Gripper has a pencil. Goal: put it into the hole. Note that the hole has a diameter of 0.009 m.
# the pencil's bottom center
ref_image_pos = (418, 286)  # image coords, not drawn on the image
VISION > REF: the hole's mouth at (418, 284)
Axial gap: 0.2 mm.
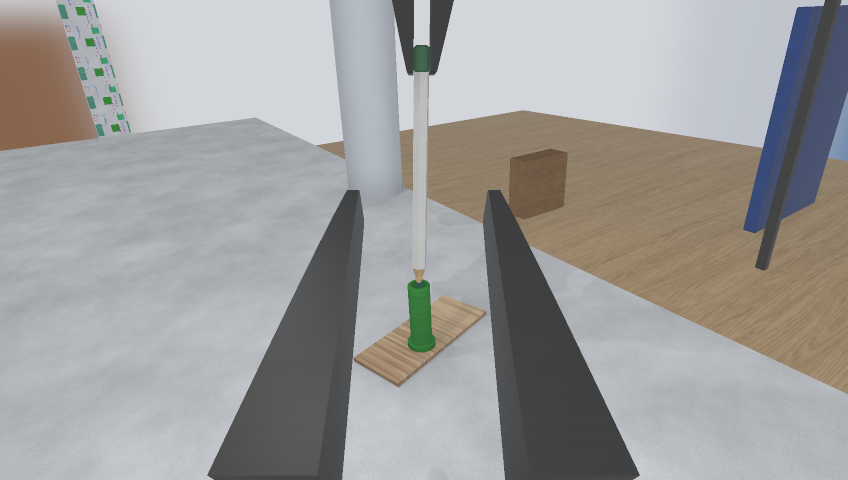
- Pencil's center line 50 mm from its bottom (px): (419, 199)
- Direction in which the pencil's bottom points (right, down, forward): [-0.01, 0.97, 0.24]
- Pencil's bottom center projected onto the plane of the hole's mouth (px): (418, 287)
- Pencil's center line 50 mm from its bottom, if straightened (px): (414, 203)
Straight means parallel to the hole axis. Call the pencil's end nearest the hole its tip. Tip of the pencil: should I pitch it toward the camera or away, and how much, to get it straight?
Away, 9°
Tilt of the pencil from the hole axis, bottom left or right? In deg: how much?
Left, 4 degrees
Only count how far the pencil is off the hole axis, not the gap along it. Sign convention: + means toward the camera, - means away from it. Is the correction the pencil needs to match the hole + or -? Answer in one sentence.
The correction is -.
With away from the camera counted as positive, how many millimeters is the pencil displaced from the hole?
-3.0 mm
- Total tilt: 10 degrees
